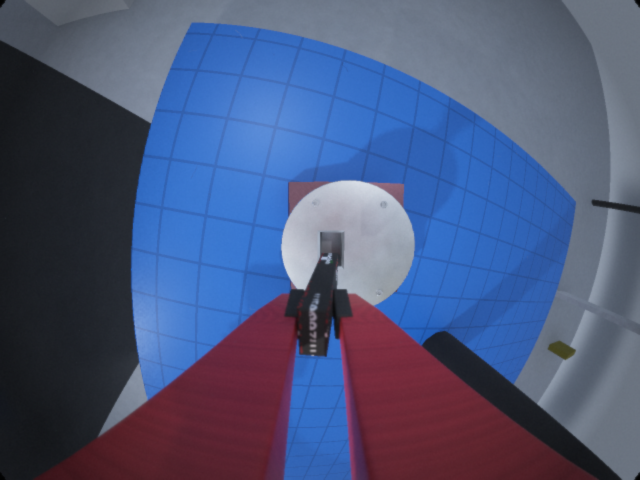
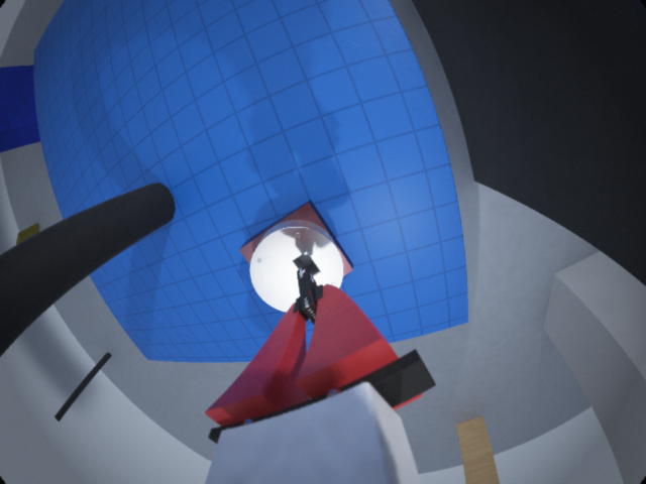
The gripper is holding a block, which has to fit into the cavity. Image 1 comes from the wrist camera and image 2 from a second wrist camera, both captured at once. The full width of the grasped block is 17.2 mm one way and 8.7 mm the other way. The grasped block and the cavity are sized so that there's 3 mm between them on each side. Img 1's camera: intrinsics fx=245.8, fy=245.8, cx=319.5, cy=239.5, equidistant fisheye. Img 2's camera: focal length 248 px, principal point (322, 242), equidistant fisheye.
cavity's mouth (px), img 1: (330, 250)
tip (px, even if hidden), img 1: (329, 267)
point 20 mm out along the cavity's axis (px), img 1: (330, 258)
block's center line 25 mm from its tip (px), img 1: (325, 284)
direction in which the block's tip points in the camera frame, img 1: [0.12, -0.19, 0.97]
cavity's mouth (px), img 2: (306, 266)
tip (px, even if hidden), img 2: (306, 275)
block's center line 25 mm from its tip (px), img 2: (309, 288)
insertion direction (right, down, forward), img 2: [-0.10, -0.27, 0.96]
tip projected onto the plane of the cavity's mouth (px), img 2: (305, 263)
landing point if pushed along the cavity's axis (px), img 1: (330, 254)
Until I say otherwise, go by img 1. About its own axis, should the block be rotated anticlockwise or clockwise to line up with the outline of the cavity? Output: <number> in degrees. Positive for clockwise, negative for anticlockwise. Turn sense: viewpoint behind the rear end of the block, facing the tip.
0
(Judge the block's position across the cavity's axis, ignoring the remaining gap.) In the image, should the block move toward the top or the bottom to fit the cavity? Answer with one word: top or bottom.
top
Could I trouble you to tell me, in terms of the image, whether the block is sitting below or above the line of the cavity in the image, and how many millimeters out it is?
Below, 3 mm
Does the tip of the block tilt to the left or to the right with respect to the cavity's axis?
right
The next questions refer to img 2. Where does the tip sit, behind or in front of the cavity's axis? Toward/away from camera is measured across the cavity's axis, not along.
in front
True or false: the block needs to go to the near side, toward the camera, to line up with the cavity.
False
